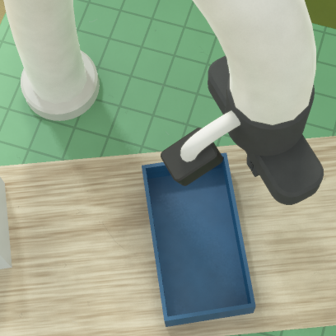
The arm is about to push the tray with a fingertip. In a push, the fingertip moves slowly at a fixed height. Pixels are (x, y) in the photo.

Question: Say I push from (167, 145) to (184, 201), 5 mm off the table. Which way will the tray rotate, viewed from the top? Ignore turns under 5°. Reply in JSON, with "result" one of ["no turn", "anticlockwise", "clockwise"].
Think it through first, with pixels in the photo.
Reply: In the photo, it goes mostly down.
The center of mass is at (196, 239).
The push's line passes through the center of mass.
Pushing down, through the center of mass, slides it with almost no turn.
Answer: {"result": "no turn"}
